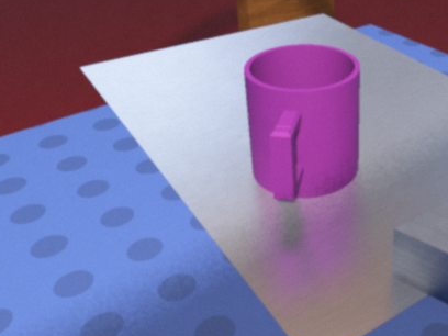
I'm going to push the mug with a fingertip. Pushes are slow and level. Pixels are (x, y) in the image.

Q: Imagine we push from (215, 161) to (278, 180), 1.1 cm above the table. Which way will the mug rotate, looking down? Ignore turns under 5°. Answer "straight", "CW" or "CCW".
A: CCW
